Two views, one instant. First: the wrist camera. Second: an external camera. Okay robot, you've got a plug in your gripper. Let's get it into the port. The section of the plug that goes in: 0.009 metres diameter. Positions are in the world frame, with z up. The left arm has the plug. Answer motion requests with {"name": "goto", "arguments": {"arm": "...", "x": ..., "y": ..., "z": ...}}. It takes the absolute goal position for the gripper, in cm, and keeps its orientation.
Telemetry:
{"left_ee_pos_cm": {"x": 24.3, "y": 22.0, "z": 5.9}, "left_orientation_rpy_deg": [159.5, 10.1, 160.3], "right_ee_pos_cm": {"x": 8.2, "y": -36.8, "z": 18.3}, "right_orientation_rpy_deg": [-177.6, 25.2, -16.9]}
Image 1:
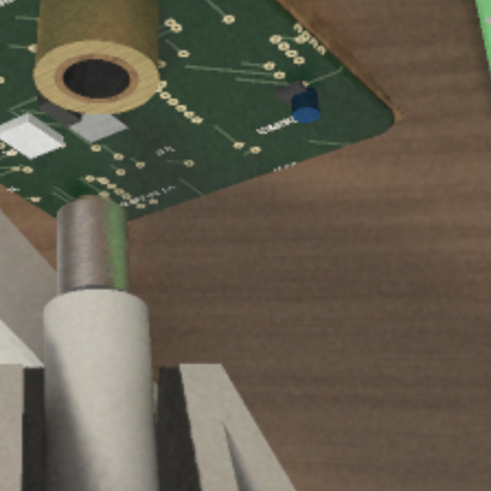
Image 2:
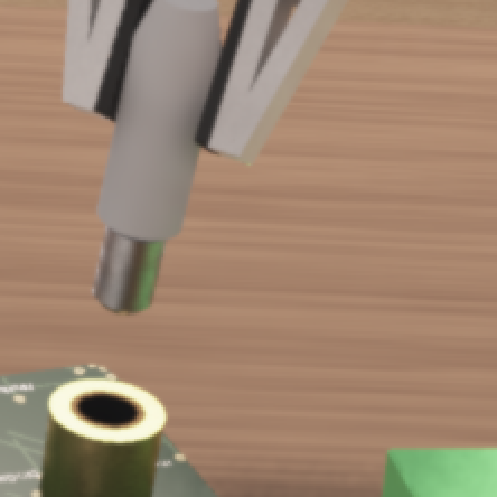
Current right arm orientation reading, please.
[-177.6, 25.2, -16.9]

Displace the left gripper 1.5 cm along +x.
{"name": "goto", "arguments": {"arm": "left", "x": 25.8, "y": 22.0, "z": 5.9}}
